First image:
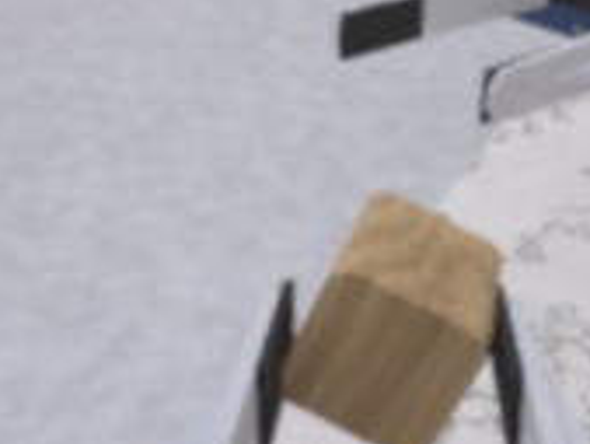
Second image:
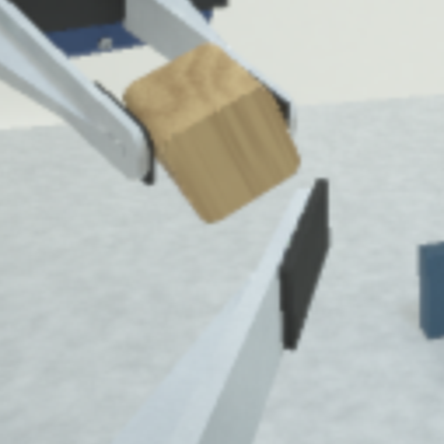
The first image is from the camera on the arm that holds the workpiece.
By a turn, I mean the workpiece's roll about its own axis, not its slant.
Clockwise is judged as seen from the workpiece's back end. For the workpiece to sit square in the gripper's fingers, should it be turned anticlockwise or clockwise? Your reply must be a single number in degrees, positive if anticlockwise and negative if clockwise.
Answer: 25
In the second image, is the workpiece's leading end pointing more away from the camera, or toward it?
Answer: Toward
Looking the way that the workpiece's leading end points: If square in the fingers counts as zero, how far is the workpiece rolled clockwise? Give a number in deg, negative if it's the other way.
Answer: 25
